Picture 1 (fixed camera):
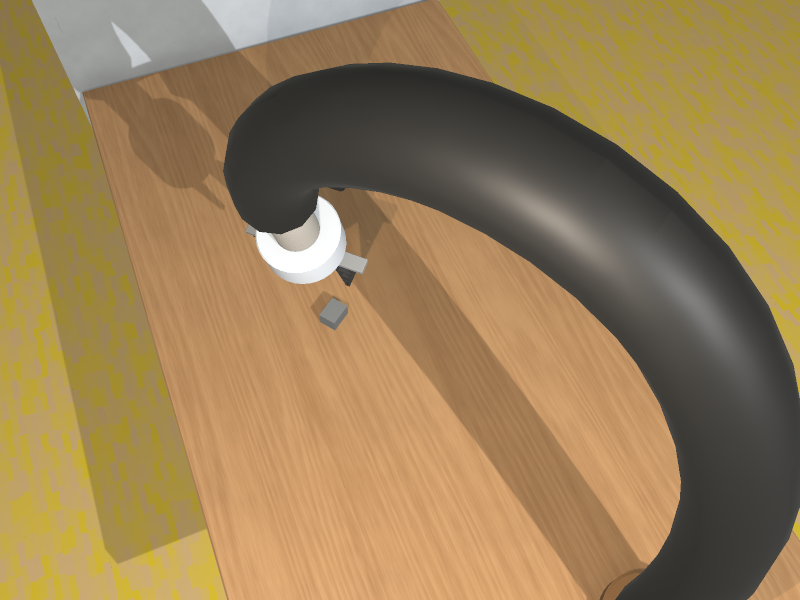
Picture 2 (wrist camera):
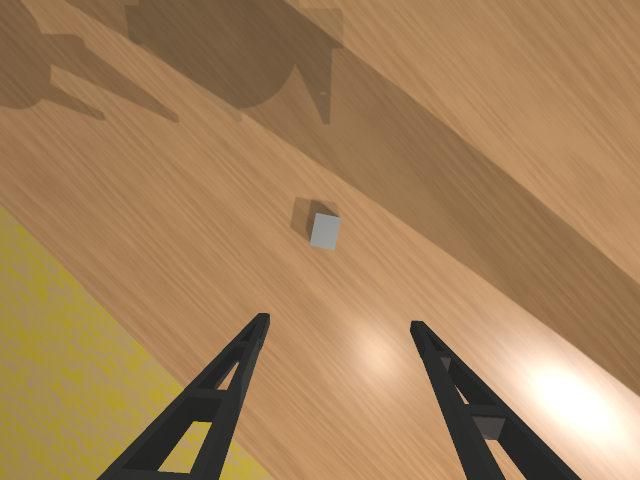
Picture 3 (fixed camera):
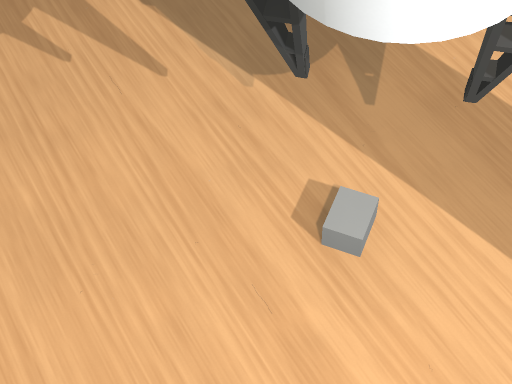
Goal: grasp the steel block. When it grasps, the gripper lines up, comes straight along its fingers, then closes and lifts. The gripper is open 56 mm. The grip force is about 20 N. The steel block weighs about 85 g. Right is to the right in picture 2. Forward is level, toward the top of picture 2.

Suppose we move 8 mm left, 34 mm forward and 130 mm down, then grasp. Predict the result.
It's held firmly, and lifts cleanly.
